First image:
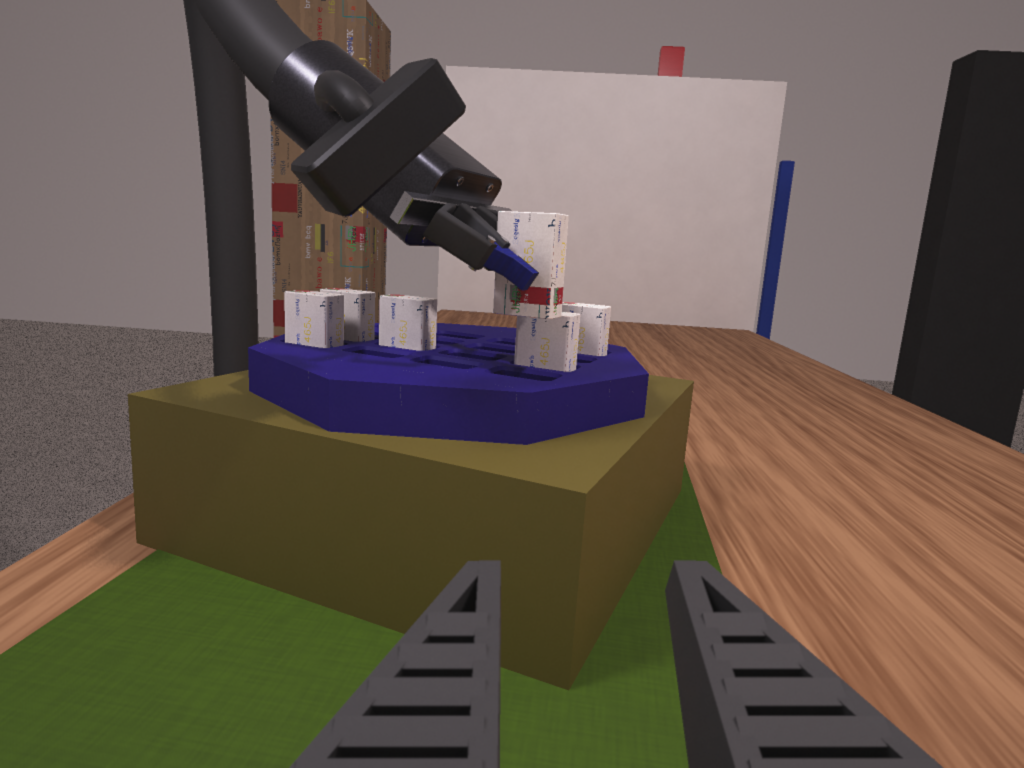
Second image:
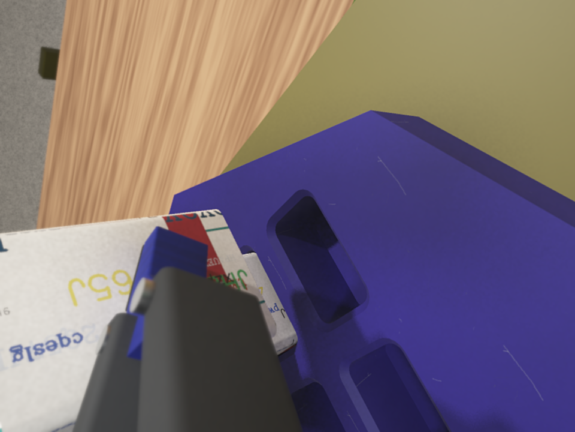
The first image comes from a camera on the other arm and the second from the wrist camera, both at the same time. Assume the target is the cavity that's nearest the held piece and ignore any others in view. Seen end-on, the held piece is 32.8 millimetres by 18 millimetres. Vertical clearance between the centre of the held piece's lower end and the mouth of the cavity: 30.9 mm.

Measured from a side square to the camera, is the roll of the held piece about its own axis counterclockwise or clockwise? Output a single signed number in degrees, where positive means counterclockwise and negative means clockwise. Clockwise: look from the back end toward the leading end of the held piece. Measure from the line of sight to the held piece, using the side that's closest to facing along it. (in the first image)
-22
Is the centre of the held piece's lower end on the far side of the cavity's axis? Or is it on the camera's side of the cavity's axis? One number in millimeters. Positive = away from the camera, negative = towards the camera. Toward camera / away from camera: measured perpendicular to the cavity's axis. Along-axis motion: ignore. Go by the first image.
0.1
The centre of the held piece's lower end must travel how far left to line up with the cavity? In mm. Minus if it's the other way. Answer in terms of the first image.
0.0
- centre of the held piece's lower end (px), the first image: [527, 315]
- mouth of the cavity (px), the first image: [523, 373]
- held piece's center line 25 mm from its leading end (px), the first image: [530, 266]
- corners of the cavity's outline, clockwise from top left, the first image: [485, 371], [501, 366], [560, 374], [547, 380]
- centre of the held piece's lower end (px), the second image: [229, 283]
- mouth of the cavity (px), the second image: [312, 260]
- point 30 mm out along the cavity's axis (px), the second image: [232, 282]
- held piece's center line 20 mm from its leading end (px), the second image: [153, 303]
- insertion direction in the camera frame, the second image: [0.69, -0.09, 0.71]
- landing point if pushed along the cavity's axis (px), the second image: [312, 260]
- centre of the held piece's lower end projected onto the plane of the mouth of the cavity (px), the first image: [523, 373]
